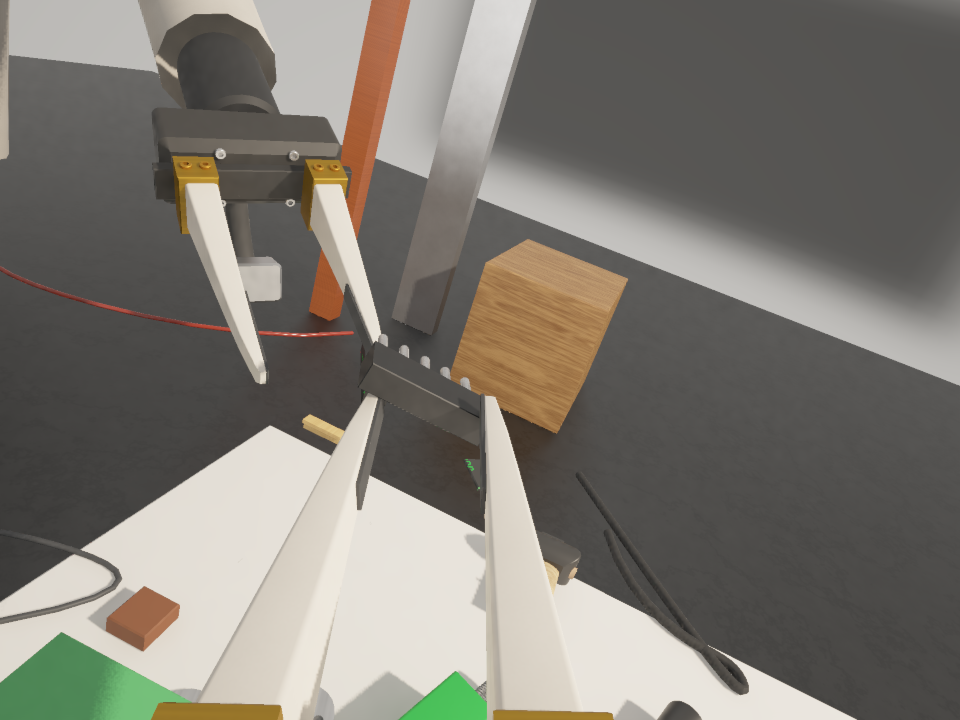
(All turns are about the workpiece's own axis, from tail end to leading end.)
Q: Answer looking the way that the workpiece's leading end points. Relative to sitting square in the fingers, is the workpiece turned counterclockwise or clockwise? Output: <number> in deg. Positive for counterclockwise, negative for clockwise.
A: -30
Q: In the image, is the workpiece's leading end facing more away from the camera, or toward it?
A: Away
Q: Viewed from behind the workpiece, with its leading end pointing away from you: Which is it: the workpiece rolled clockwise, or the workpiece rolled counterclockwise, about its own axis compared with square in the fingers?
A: Clockwise
